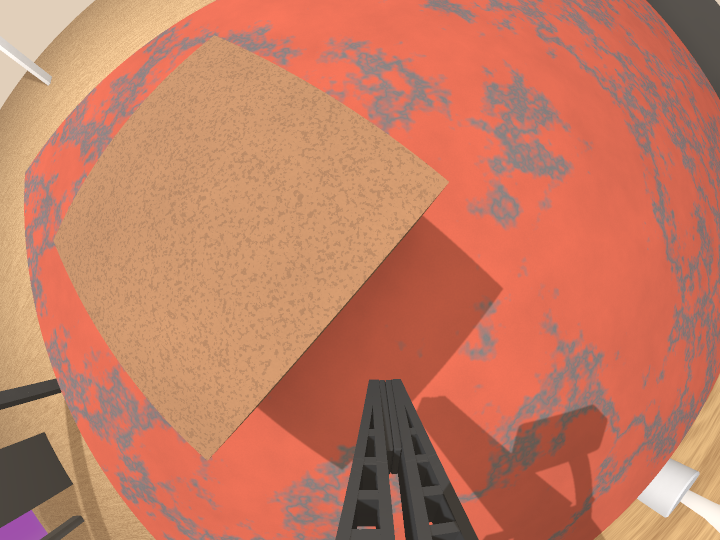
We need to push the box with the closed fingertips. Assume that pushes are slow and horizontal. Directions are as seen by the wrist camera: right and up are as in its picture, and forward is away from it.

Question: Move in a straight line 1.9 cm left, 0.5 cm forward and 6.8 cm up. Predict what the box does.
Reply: It slides, and turns counterclockwise by about 20° (seen from above).
